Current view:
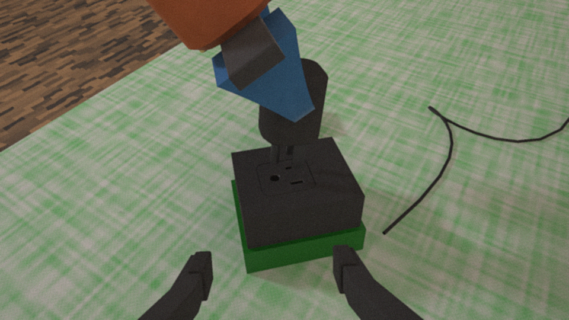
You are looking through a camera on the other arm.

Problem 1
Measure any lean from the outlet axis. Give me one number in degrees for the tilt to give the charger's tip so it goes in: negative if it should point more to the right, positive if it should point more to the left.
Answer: -6°
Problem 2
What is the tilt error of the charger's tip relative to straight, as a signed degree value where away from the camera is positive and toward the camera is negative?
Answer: -4°
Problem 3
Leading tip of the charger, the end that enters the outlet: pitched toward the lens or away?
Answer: Toward the lens
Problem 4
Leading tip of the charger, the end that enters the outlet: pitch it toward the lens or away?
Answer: Away
